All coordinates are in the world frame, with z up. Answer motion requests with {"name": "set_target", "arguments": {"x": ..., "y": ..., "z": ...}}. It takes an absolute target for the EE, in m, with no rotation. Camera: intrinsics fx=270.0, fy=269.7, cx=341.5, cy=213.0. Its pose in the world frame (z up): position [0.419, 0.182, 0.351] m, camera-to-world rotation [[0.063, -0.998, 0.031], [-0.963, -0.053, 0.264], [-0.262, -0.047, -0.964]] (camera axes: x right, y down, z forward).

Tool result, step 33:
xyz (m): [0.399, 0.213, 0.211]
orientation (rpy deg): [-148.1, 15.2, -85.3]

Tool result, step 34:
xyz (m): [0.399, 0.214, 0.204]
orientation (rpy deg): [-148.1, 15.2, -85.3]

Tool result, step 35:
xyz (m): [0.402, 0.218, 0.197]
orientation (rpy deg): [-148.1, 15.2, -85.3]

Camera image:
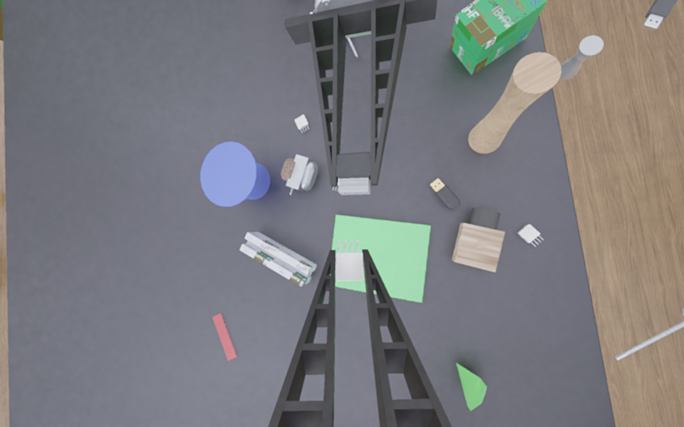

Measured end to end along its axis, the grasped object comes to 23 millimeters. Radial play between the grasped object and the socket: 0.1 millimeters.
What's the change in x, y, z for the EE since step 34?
[0.003, 0.004, -0.007]
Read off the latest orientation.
[-148.1, 15.2, -85.3]
